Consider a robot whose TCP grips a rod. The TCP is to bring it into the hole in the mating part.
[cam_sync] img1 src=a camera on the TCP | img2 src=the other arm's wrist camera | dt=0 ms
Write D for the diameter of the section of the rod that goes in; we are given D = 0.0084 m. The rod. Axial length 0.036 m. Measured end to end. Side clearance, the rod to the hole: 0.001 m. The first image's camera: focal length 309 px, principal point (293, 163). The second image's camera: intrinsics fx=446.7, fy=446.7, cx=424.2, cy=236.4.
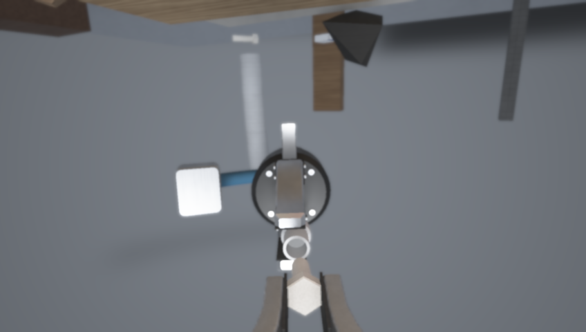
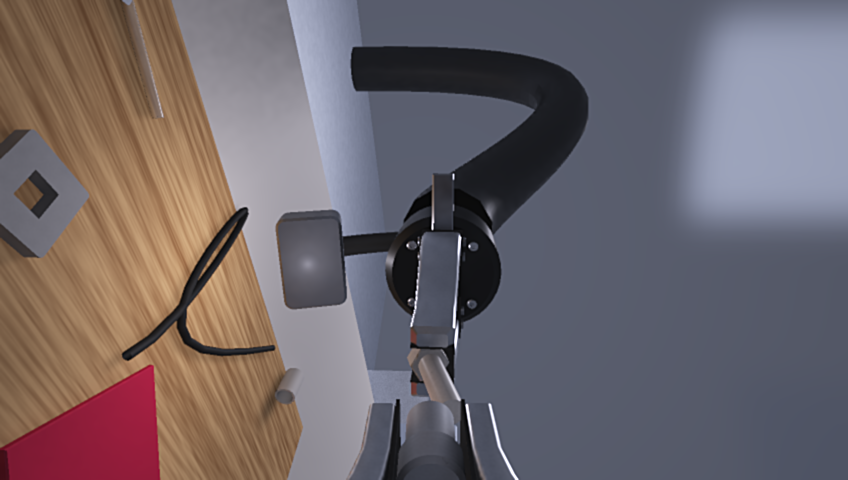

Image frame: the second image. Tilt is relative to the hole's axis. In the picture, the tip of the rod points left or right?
right
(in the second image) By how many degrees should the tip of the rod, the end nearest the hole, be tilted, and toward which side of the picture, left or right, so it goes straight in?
12° to the left
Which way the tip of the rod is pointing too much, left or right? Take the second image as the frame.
It points too much to the right.
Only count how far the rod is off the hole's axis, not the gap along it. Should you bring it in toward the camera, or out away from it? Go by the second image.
In toward the camera
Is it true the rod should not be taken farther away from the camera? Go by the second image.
Yes
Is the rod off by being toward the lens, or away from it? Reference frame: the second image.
Away from the lens, 2 mm.
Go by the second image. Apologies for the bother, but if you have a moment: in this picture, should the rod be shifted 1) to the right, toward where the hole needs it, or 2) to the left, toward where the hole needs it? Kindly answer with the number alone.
2
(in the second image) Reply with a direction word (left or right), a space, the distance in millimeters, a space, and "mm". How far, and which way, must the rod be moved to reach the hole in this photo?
left 6 mm
